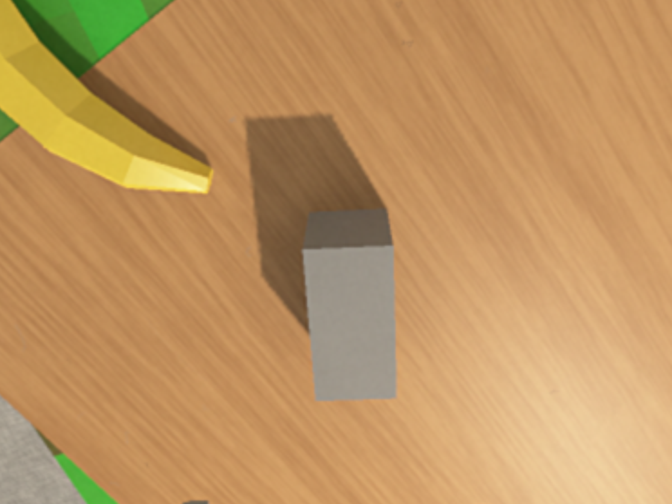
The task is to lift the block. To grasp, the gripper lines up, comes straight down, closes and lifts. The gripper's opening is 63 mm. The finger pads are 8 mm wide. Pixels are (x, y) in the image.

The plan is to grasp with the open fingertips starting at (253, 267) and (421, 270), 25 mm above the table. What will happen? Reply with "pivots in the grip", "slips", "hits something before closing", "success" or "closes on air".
success
